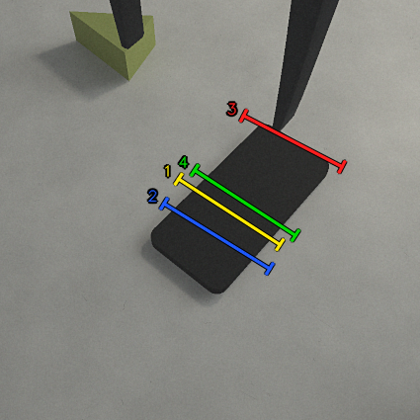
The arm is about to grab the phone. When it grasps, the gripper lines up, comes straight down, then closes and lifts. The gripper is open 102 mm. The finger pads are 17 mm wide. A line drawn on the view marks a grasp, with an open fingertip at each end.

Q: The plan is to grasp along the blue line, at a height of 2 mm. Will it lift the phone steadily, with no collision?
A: Yes.
